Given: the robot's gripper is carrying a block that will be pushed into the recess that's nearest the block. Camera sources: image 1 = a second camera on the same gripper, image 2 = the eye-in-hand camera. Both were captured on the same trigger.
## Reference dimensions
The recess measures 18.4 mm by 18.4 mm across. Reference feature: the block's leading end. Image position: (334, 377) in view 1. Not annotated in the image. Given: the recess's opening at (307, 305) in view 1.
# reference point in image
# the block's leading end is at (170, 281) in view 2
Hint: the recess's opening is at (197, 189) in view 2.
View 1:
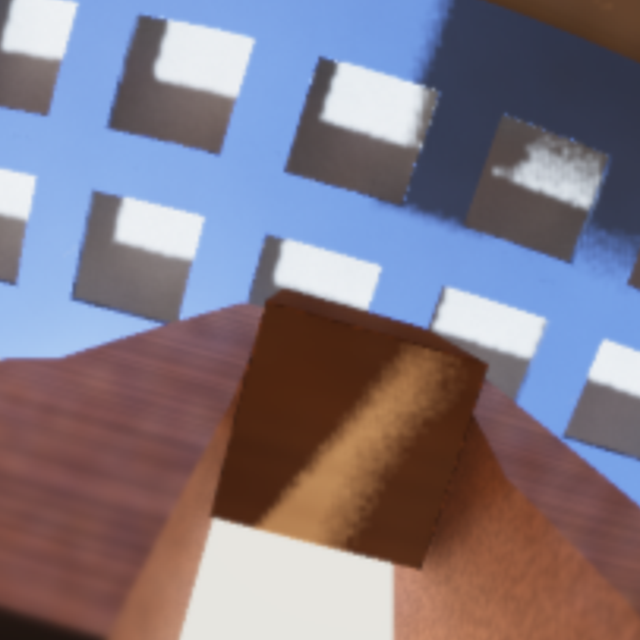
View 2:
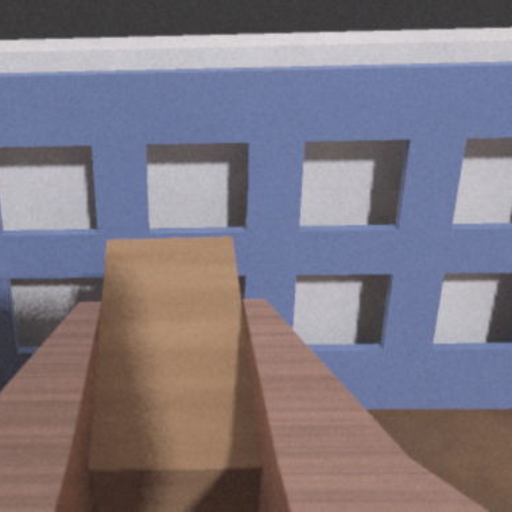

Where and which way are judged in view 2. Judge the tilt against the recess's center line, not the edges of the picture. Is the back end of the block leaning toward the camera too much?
No
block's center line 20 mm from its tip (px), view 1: (340, 408)
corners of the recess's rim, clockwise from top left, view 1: (265, 233), (382, 267), (347, 375), (235, 344)
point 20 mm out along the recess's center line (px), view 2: (202, 248)
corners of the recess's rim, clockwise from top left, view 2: (145, 144), (249, 142), (247, 232), (149, 233)
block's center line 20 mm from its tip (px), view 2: (174, 402)
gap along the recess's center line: 28.7 mm
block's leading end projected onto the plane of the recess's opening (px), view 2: (170, 190)
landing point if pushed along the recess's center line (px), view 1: (338, 314)
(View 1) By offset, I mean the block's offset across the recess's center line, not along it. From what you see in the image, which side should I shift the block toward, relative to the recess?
The left
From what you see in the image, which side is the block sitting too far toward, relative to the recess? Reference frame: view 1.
The right
